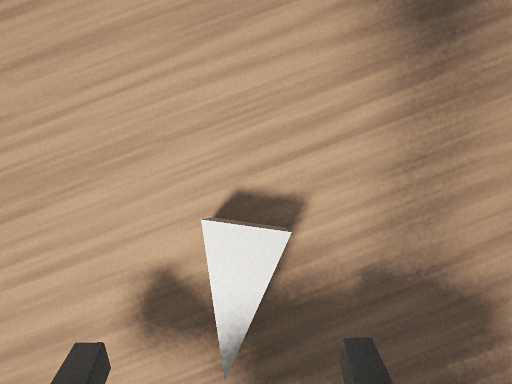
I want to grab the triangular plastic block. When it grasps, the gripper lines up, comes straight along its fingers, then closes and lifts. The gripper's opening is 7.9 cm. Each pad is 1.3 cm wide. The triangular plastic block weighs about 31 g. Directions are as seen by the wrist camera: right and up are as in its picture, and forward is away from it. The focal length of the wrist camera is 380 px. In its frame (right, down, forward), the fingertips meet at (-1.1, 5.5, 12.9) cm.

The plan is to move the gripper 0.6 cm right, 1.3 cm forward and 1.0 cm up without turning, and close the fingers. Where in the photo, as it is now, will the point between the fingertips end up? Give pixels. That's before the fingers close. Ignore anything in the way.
(242, 312)

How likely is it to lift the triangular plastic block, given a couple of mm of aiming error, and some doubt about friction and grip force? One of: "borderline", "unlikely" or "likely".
borderline

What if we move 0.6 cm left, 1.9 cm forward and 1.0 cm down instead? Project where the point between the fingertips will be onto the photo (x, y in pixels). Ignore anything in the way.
(213, 358)
